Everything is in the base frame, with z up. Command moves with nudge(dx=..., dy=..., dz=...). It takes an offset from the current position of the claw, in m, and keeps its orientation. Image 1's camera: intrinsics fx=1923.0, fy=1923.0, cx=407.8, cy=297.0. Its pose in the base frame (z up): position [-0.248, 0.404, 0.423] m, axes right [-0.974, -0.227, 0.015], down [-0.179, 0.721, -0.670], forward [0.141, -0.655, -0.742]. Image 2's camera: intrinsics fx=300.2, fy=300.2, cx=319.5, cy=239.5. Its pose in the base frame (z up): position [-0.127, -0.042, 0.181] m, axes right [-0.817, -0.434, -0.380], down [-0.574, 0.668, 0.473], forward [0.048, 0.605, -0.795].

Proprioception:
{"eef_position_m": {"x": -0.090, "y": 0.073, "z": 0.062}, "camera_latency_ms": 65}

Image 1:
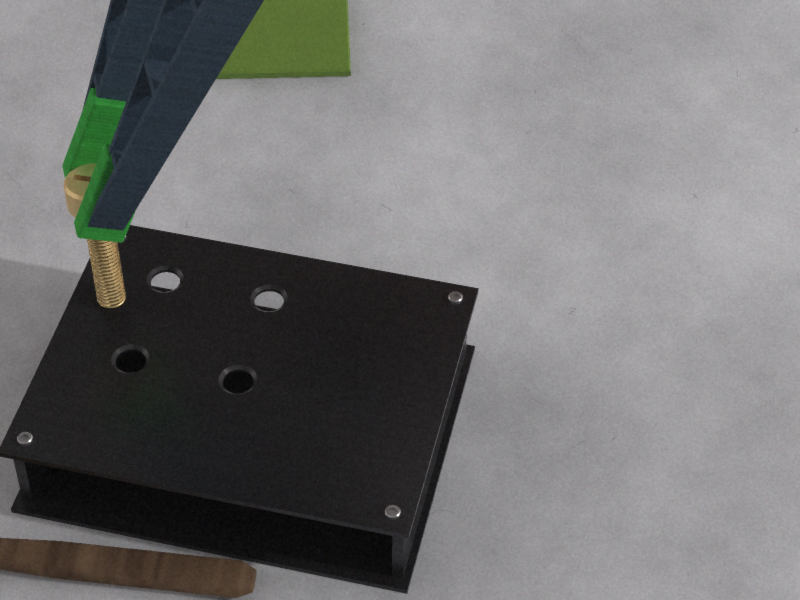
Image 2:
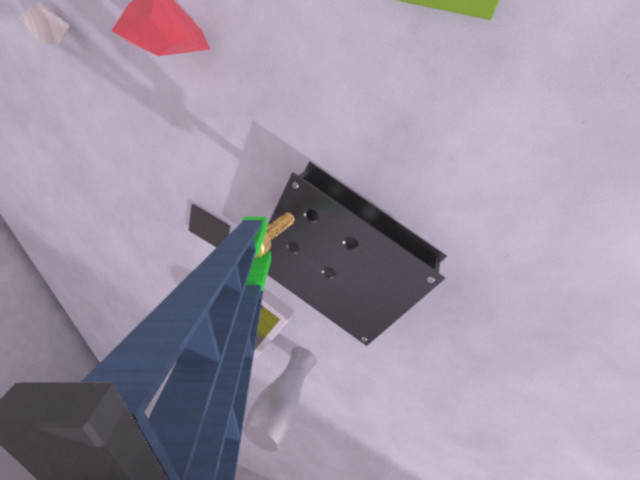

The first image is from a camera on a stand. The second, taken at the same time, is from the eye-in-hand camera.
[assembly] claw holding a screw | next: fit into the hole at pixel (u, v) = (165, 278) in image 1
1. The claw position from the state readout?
{"x": -0.090, "y": 0.073, "z": 0.062}
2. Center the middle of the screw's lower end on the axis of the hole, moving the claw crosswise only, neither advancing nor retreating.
nudge(dx=-0.012, dy=-0.011, dz=0.000)
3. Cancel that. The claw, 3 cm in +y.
nudge(dx=0.000, dy=0.030, dz=0.000)
